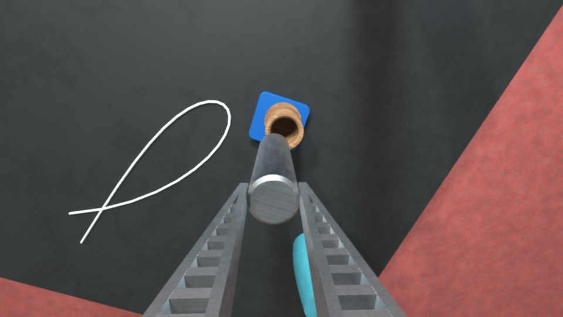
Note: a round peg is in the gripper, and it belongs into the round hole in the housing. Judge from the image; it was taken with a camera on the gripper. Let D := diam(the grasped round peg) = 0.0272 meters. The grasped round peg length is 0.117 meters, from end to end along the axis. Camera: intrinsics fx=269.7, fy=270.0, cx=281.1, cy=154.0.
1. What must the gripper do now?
Tilt the round peg's tail end 5° farther from the camera, pivoting on its tip. Shift the round peg 11 mm right and 9 mm closer to the camera. Then slide it straight in.

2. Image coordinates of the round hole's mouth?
(284, 132)

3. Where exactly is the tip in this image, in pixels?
(274, 147)

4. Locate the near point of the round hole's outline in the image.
(283, 118)

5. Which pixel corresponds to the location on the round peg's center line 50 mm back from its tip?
(273, 163)

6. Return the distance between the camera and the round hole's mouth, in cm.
26.1 cm

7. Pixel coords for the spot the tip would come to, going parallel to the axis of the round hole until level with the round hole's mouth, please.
(274, 142)

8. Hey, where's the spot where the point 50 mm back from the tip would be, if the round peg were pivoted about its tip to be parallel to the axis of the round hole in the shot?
(274, 168)

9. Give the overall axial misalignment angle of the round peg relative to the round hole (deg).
5°
